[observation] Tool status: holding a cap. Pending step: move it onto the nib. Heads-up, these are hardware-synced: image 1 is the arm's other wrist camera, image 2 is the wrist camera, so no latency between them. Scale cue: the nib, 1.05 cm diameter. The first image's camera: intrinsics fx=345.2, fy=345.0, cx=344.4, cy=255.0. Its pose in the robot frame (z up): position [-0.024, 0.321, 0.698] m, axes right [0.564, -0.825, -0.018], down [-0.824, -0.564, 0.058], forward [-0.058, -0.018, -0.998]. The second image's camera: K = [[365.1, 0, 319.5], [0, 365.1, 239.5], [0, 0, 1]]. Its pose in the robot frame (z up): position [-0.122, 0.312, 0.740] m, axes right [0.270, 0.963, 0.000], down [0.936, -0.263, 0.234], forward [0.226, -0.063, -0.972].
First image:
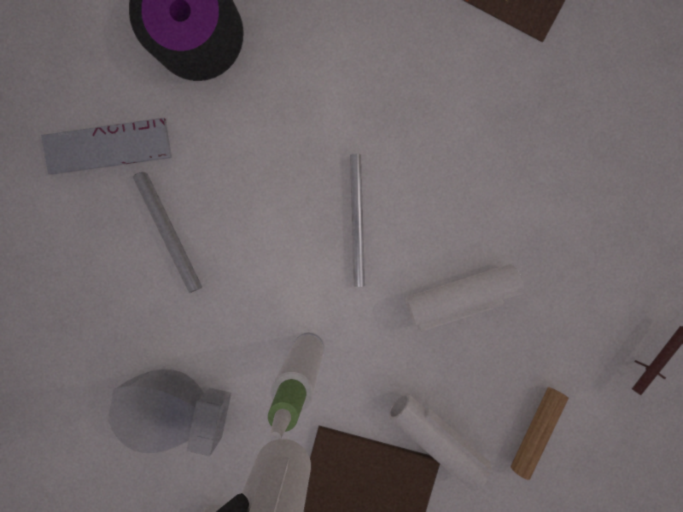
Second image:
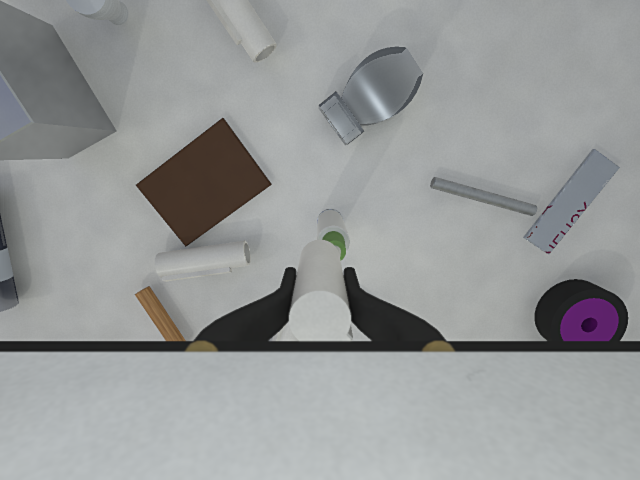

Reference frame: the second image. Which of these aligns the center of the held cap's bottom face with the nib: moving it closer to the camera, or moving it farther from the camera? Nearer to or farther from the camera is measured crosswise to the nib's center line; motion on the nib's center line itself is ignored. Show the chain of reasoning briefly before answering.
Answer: The second image: leading end at x=319, y=258, nib at x=335, y=259
The first image: leading end at x=283, y=464, nib at x=275, y=437
Let g be the gap along the axis, d the offset away from the second image's camera, and s the offset to the right in the second image
s ≈ -5.9 mm
In the second image it looks -1.0 mm out along the axis: 0.29 g + 0.96 d + 0.07 s = -1.0
In the first image it looks 5.3 mm out along the axis: 0.54 g - 0.76 d - 0.36 s = 5.3
Solving: g = 3.5 mm, d = -1.7 mm
So: farther
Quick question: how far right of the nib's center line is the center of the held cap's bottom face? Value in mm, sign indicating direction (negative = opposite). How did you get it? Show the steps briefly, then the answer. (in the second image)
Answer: Leading end at x=319, y=258, nib at x=335, y=259
Gap along the axis ≈ 3.6 mm
Pushed straight on, it lands at x=319, y=255
Its miss has a component of 15.5 px left
Scale that way ≈ 2.61 px/mm
Offset = 15.5 / 2.61 = 5.9 mm
So: -5.9
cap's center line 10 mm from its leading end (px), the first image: x=275, y=492
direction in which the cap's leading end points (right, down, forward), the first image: [0.02, -0.06, 1.00]
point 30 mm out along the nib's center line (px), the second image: x=339, y=287
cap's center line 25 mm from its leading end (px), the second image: x=319, y=281
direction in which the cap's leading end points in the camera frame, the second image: [0.00, -0.23, 0.97]
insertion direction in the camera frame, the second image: [0.00, -0.23, 0.97]
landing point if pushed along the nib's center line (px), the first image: x=286, y=456
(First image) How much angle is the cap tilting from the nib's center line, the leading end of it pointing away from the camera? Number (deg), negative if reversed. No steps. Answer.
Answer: 0
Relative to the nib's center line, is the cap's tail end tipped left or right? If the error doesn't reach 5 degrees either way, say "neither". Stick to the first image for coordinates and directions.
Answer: neither
